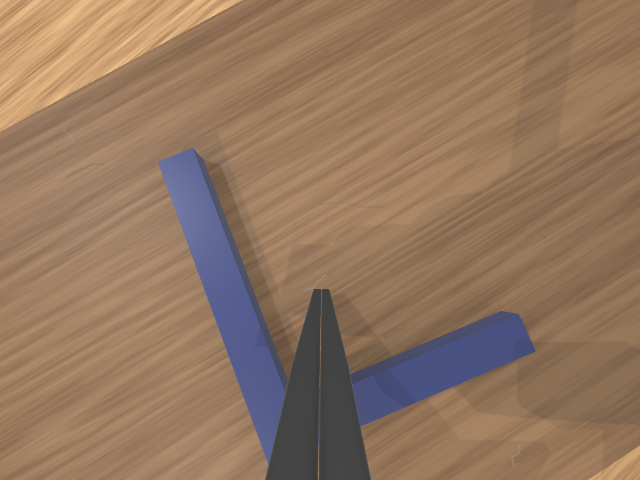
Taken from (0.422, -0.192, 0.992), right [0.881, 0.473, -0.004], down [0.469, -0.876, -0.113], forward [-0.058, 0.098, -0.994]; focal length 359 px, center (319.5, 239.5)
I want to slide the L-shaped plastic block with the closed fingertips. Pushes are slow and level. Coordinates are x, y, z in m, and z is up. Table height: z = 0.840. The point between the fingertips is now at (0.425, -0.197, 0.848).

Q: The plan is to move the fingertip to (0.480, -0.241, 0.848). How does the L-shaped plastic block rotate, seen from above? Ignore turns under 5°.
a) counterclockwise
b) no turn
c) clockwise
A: c

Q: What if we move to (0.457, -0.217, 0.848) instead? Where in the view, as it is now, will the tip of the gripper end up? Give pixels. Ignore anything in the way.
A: (371, 381)

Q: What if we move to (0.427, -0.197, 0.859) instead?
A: (324, 300)
